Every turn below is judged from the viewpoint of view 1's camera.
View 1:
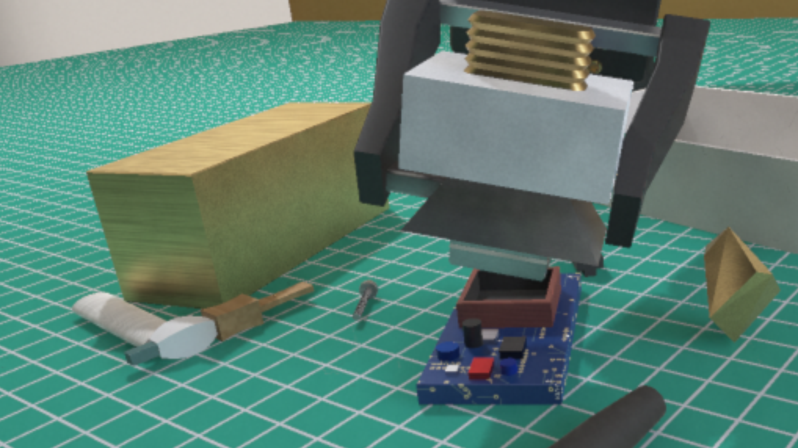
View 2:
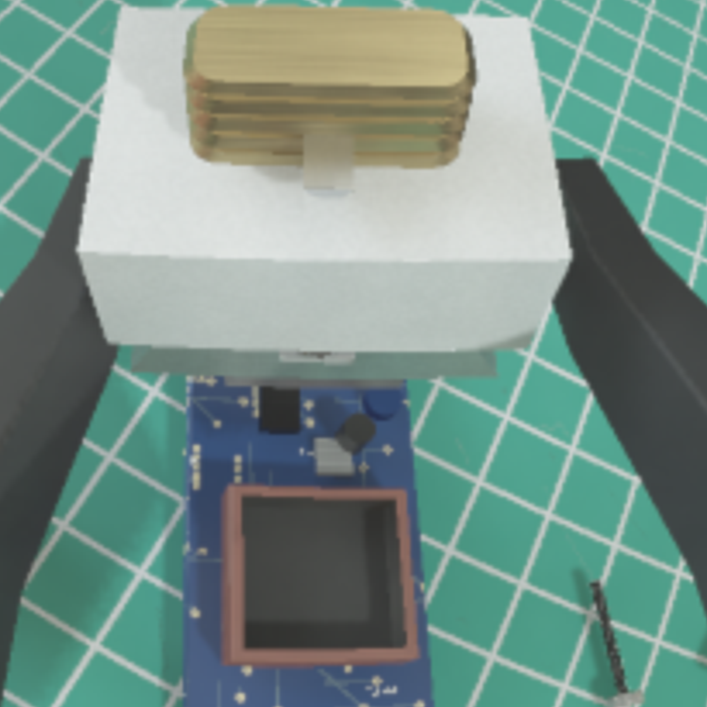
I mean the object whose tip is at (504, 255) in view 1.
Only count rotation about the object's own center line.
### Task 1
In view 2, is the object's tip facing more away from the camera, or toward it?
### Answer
away
